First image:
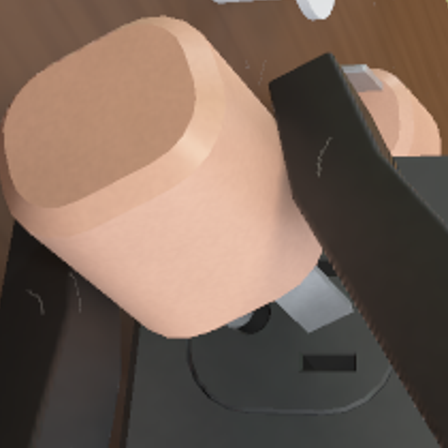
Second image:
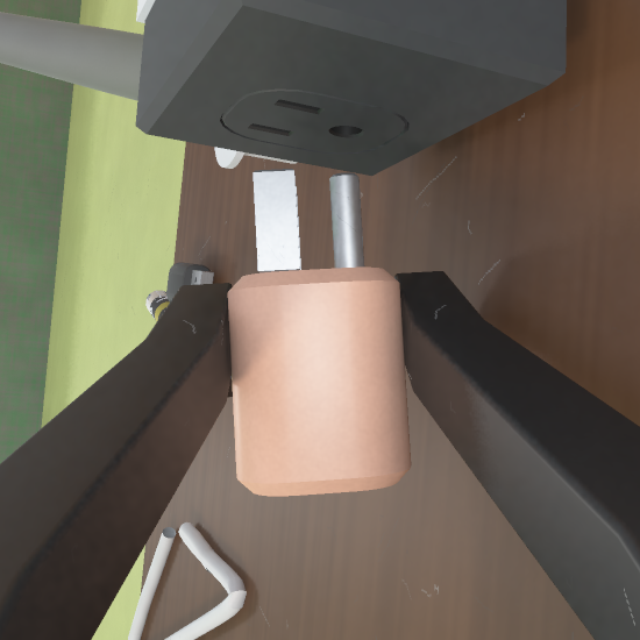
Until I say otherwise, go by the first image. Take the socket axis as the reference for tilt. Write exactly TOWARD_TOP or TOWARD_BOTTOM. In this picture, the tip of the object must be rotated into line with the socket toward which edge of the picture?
TOWARD_TOP

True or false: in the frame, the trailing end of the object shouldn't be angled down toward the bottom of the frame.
False

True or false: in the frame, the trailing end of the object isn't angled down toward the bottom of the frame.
True

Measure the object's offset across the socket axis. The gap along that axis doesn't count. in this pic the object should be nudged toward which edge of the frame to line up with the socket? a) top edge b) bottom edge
a

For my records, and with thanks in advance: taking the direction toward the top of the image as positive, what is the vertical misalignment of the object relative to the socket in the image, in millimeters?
-1 mm

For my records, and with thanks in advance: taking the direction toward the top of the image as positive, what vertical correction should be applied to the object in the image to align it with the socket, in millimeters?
+1 mm

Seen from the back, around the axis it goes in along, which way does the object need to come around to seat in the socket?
Clockwise

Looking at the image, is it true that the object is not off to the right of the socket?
No

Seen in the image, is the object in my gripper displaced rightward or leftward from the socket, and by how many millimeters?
Rightward, 1 mm

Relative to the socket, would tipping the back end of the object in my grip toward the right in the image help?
Yes
